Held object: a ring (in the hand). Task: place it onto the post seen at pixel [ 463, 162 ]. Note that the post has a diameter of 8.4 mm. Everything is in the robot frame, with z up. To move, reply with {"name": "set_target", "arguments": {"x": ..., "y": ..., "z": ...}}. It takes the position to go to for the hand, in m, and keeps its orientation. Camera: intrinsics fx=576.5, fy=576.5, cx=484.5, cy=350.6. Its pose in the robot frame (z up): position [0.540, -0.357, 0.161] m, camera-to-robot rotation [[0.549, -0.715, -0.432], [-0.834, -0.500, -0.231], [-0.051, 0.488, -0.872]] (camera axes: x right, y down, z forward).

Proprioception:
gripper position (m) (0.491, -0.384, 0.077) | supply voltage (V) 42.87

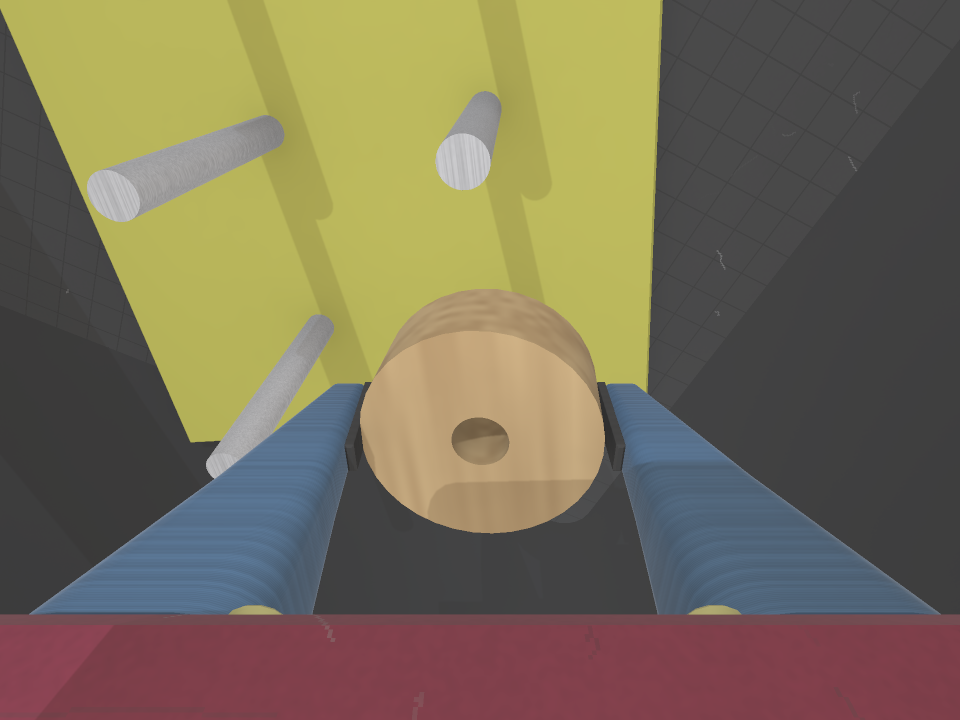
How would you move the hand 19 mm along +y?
{"name": "set_target", "arguments": {"x": 0.491, "y": -0.365, "z": 0.077}}
